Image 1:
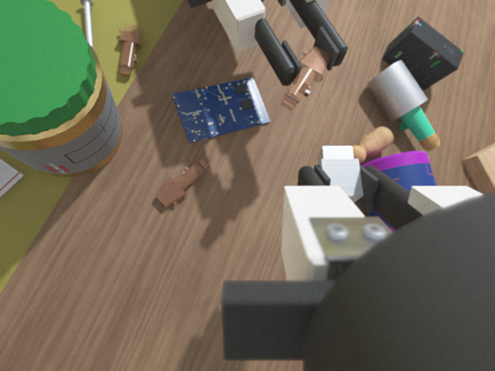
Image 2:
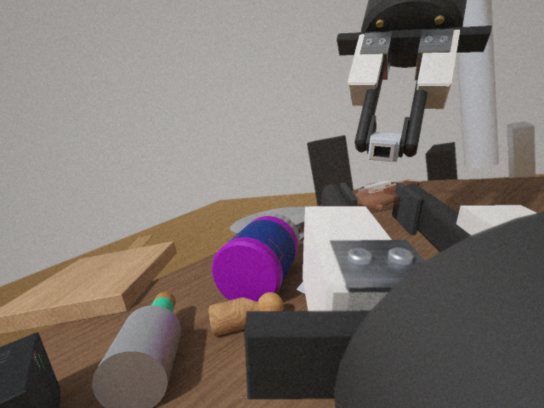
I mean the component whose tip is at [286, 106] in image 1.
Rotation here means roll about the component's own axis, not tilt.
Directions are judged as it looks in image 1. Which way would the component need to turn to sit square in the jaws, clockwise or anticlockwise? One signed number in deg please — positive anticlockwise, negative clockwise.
+9.8

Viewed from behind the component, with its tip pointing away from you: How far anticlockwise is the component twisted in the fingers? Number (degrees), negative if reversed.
+9.8

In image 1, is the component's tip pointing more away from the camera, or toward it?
toward
